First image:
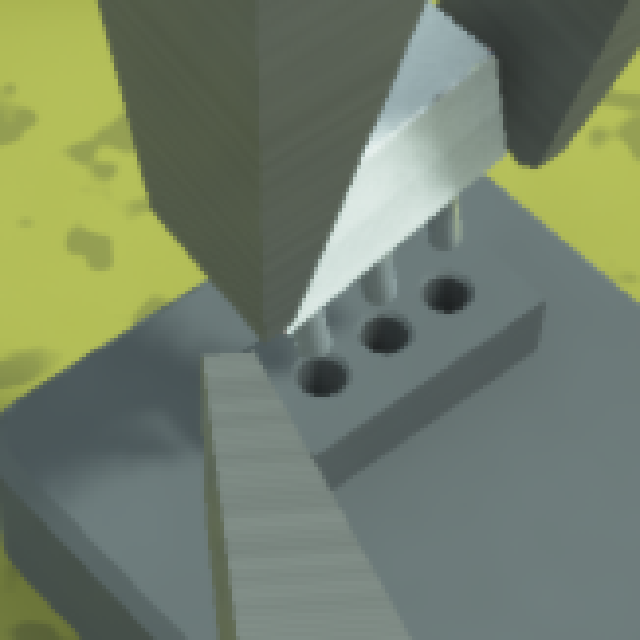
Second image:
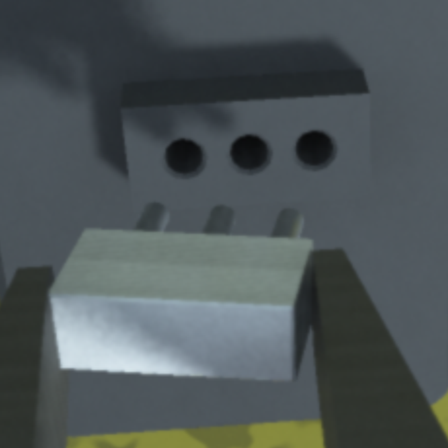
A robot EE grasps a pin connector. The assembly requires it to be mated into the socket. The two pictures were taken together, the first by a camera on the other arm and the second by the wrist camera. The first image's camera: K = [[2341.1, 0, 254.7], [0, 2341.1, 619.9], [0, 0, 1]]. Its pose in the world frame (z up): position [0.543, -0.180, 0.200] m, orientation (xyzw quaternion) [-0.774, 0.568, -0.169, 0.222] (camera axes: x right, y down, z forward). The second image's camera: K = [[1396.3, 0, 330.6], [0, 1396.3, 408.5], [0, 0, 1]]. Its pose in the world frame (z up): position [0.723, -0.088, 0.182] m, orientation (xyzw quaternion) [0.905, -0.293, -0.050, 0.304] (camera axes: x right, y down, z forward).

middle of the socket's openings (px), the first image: x=384, y=332
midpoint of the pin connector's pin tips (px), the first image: x=379, y=290
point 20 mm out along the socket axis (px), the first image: x=397, y=188
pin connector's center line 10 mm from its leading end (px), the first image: x=366, y=229
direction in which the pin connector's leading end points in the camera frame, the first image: [0.16, 0.41, 0.90]
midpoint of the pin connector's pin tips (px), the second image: x=223, y=217
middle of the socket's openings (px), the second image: x=249, y=153
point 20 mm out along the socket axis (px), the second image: x=256, y=231
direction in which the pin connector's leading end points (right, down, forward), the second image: [0.13, -0.58, 0.81]
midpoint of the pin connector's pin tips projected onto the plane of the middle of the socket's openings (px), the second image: x=220, y=174
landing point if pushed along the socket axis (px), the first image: x=373, y=367

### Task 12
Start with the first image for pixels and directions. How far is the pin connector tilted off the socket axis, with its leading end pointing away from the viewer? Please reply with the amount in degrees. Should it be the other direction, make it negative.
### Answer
9

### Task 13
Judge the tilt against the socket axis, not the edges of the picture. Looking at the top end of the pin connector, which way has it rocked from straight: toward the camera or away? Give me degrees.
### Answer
Toward the camera, 9°

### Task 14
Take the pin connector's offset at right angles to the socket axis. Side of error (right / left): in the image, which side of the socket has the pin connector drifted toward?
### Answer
Left

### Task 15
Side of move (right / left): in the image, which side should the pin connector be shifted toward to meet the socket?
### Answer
Right

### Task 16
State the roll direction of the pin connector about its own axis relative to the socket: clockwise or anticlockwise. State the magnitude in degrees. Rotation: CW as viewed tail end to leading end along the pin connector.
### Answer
0°

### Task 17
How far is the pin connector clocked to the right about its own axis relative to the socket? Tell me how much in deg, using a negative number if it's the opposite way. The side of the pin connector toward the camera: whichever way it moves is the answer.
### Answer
0

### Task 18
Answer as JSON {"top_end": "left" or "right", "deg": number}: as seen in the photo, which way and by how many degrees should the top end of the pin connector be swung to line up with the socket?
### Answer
{"top_end": "right", "deg": 9}

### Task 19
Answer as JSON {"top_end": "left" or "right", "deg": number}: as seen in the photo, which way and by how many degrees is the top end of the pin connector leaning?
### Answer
{"top_end": "left", "deg": 9}

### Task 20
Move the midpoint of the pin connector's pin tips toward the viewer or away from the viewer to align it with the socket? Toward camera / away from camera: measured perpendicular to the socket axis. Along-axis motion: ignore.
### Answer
away

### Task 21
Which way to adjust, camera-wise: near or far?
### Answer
Far.

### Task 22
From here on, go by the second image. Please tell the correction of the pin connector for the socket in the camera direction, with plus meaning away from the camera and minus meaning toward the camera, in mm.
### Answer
-3 mm

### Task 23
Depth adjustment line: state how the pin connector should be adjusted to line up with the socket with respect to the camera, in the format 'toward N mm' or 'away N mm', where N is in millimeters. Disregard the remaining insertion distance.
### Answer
toward 3 mm
